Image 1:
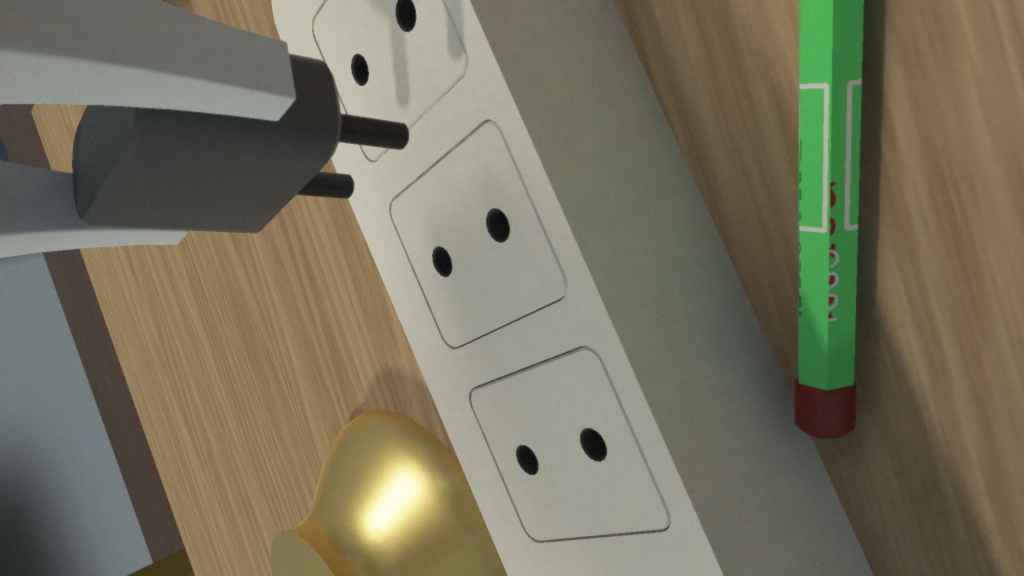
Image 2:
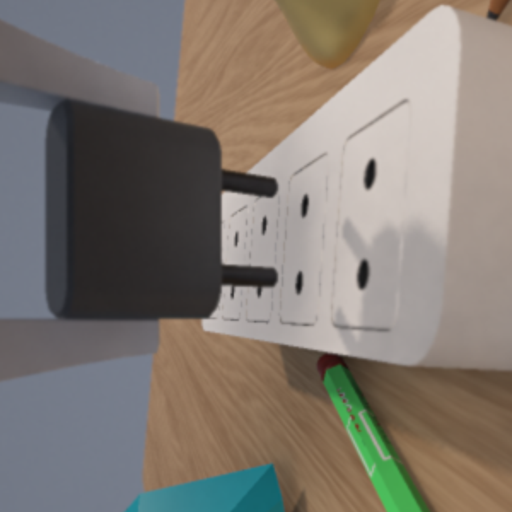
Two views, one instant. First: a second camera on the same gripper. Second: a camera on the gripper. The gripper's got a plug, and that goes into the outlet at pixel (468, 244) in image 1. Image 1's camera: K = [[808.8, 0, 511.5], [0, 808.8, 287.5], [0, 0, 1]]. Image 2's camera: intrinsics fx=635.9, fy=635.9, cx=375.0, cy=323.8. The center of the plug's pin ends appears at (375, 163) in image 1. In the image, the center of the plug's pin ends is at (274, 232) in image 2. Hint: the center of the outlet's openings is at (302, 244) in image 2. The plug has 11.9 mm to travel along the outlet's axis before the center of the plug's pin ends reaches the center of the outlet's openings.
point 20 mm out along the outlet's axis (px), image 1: (374, 273)
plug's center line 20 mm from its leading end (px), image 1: (261, 150)
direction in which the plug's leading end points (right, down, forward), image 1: [0.77, 0.00, 0.64]
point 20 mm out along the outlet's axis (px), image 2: (219, 234)
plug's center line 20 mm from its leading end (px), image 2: (183, 223)
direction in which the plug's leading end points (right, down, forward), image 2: [0.77, 0.00, 0.64]
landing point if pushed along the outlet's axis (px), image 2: (326, 239)
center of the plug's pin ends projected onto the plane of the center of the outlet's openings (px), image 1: (430, 151)

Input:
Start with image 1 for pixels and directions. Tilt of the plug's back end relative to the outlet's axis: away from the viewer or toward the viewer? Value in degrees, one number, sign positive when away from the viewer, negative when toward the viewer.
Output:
0

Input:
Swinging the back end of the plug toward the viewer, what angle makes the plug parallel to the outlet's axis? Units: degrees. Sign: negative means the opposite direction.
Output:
0

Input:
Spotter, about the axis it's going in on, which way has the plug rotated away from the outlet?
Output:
Counterclockwise

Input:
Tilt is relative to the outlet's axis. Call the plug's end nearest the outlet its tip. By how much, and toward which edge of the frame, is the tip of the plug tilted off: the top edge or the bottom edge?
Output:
16° toward the bottom edge

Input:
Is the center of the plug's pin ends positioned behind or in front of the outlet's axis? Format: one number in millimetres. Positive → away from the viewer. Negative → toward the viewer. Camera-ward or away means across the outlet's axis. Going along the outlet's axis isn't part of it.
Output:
+4

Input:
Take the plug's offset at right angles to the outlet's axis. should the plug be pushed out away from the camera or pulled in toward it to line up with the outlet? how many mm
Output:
pulled in toward the camera, 4 mm
